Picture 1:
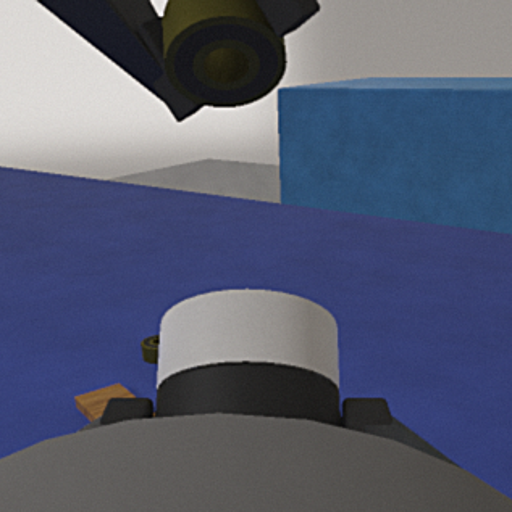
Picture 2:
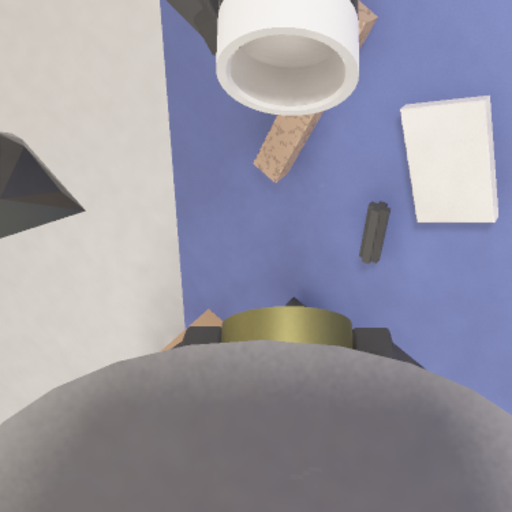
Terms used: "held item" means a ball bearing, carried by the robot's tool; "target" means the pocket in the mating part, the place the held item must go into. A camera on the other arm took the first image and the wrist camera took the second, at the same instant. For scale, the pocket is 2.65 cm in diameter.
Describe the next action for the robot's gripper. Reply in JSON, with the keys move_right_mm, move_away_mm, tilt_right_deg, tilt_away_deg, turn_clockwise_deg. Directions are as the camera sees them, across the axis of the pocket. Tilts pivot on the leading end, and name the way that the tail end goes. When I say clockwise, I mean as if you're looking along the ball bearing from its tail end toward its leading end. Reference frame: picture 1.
{"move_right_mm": 5.5, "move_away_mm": 3.8, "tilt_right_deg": 5, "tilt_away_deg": 2, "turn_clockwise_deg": 0}
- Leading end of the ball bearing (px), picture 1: (226, 66)
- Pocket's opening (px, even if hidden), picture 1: (249, 331)
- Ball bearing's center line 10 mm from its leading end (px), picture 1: (223, 28)
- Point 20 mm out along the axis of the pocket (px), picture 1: (250, 238)
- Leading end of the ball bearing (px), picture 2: (287, 326)
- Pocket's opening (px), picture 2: (288, 76)
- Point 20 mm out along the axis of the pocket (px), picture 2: (286, 157)
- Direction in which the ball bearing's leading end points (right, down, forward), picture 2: [-0.03, -0.96, 0.28]
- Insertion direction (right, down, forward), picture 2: [0.00, -0.98, 0.19]
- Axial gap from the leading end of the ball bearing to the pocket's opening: 59.6 mm
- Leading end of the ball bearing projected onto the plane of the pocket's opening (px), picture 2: (290, 57)
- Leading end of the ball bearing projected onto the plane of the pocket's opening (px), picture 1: (219, 321)
